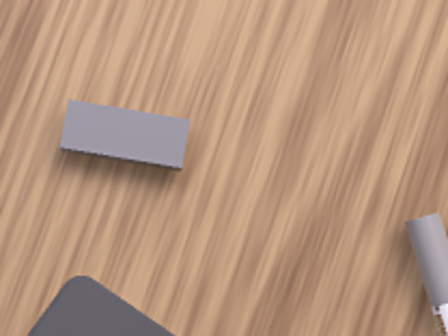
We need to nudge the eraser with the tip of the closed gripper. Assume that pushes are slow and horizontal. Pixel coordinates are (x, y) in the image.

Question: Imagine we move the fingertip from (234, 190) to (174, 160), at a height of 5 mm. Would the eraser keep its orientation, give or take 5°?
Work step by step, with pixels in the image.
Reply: In the image, it goes mostly left.
The center of mass is at (125, 135).
The push's line passes through the center of mass.
Pushing left, through the center of mass, slides it with almost no turn.
Answer: Yes
